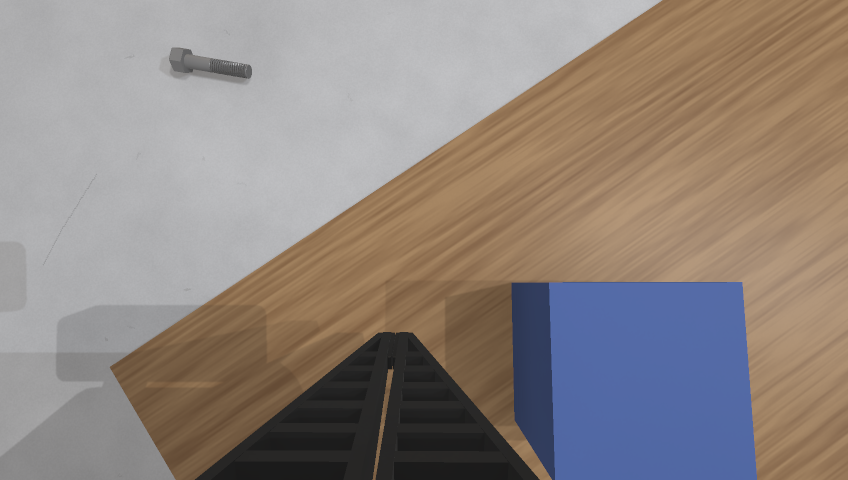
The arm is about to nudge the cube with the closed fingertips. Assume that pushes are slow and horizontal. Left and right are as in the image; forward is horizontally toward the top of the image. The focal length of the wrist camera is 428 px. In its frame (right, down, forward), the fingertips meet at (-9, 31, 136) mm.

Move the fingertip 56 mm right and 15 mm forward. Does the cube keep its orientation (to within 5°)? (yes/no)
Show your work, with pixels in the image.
The push goes from (395, 338) to (569, 291).
In the image, it goes mostly right.
The center of mass is at (609, 362). Projected to the push's height, it's at (627, 371).
The push's line passes above the center of mass.
Pushing right, above the center of mass, turns it clockwise.
Answer: no

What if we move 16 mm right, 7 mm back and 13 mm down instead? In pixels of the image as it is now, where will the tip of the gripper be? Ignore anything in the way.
(443, 353)
